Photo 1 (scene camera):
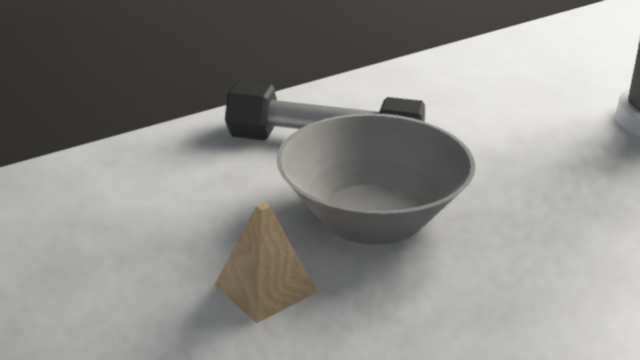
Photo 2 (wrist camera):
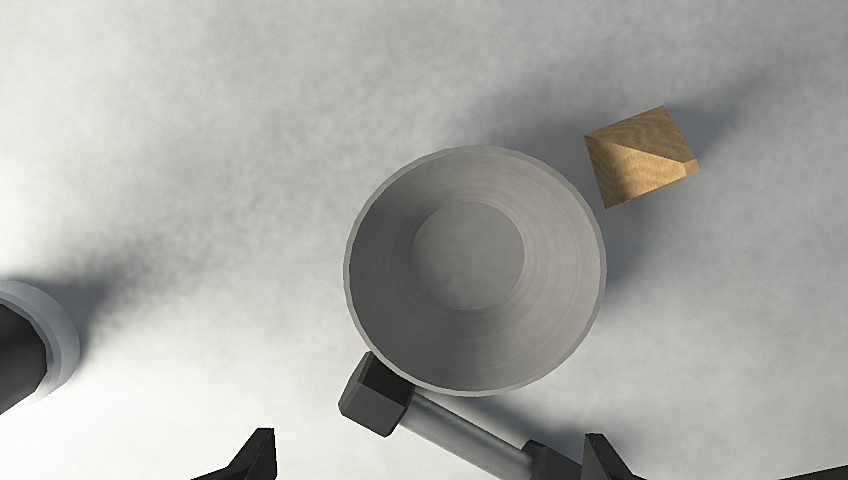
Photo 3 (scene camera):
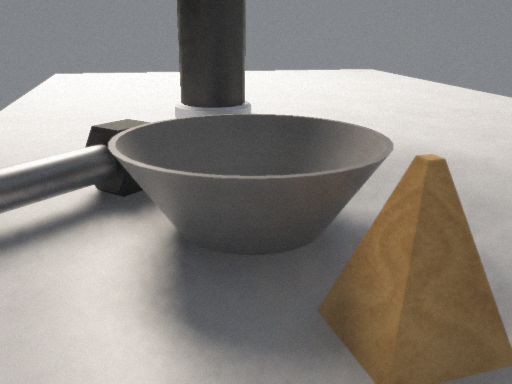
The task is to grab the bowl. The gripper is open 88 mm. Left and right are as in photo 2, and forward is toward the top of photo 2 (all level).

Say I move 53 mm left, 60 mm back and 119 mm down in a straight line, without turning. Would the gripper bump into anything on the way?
No.
